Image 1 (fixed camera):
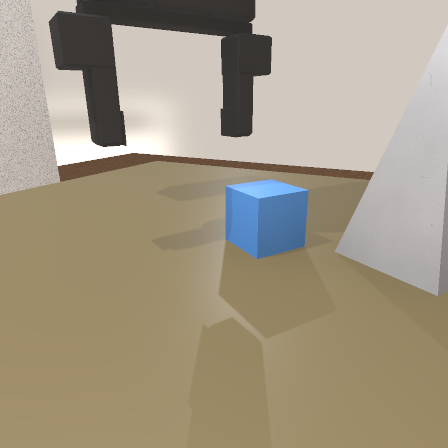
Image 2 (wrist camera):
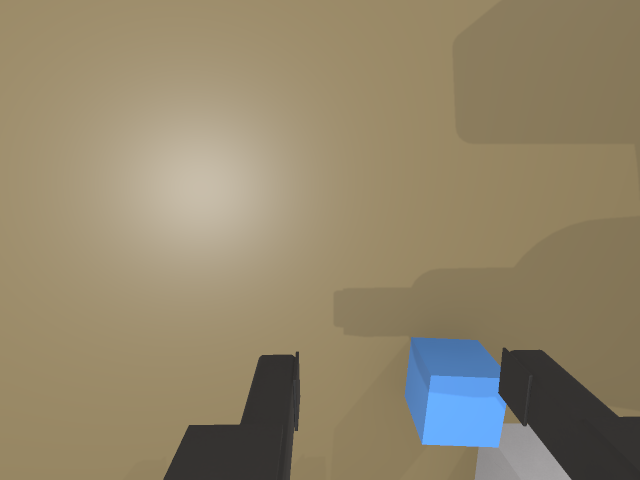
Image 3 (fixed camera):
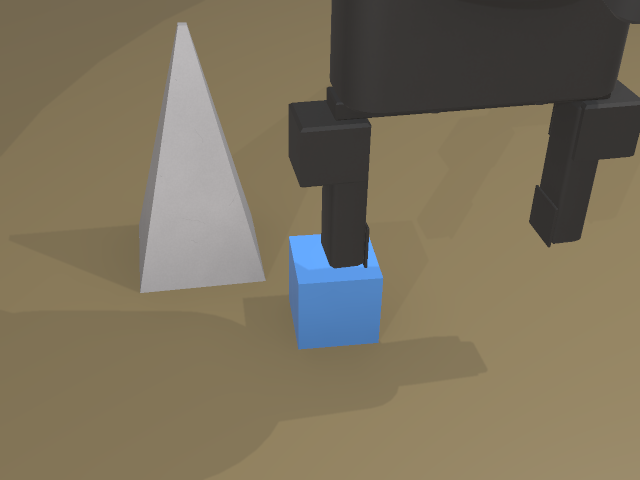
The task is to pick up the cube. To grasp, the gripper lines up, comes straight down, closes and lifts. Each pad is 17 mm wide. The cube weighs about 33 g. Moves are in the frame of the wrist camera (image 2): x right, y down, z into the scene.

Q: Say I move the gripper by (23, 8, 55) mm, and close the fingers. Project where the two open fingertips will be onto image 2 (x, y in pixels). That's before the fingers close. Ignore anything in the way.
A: (354, 350) and (493, 348)

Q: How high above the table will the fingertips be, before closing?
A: 7 mm

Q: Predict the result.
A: It's held firmly, and lifts cleanly.
